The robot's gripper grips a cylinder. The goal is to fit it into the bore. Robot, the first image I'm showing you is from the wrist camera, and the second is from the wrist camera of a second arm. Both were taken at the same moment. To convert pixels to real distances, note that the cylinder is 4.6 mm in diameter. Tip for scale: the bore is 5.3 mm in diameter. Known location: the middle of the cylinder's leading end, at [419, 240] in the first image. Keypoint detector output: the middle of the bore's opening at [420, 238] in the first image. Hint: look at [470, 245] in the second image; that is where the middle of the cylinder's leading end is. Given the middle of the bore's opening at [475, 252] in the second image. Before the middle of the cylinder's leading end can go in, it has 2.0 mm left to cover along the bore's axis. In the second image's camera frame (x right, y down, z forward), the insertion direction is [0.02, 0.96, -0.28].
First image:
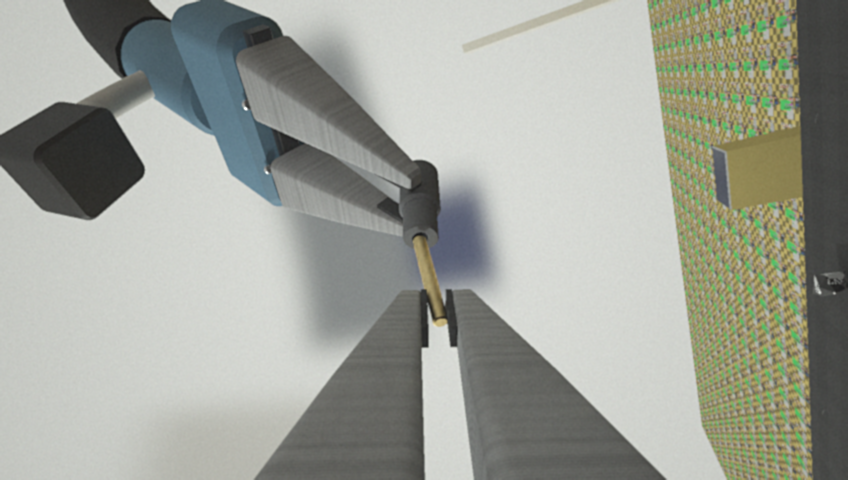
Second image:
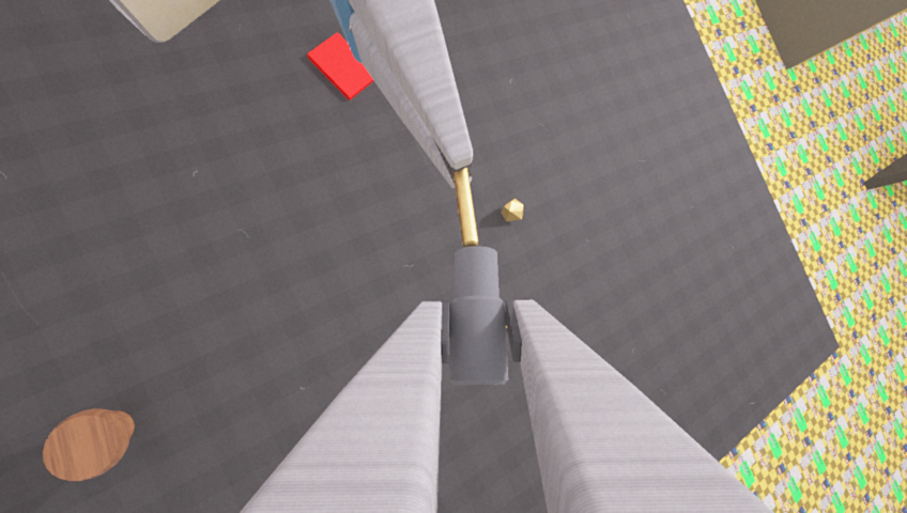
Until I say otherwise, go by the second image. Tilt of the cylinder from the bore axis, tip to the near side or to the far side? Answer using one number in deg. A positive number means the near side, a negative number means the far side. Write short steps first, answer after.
Tip at [470, 245]
20 mm back along its center line: [462, 189]
If it were straight, that would be at [469, 184]
The difference has a component of 4.1 px to the far side
At about 1.38 px/mm, that's 4.1 / 1.38 = 3.0 mm
Its rear end leans asin(3.0 / 20) = 9° that way, so its tip points to the near side
Answer: 9

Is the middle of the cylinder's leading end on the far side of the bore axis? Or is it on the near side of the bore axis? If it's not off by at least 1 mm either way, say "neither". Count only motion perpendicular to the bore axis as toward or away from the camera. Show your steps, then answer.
The second image: tip at [470, 245], bore at [475, 252]
The first image: tip at [419, 240], bore at [420, 238]
Let g be the gap along the axis, d the offset away from the second image's camera, and s the offset to the right in the second image
s ≈ -1.3 mm
In the second image it looks 2.0 mm out along the axis: 0.96 g - 0.29 d = 2.0
In the first image it looks -0.5 mm across the axis (right is positive): 1.0 d - 0.05 s = -0.5
Solving: g = 1.9 mm, d = -0.6 mm
Answer: neither

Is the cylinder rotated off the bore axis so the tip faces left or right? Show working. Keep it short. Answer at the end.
Tip at [470, 245]
20 mm back along its center line: [462, 189]
If it were straight, that would be at [469, 184]
The difference has a component of 6.5 px left
At about 3.21 px/mm, that's 6.5 / 3.21 = 2.0 mm
Its rear end leans asin(2.0 / 20) = 6° that way, so its tip points right
Answer: right
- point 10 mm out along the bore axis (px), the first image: [421, 259]
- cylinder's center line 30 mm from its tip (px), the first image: [436, 305]
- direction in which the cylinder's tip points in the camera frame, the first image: [-0.18, -0.64, 0.75]
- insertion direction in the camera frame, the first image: [-0.02, -0.72, 0.69]
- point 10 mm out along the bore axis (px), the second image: [474, 220]
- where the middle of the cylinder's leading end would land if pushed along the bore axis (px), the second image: [471, 252]
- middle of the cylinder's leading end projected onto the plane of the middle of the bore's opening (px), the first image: [419, 235]
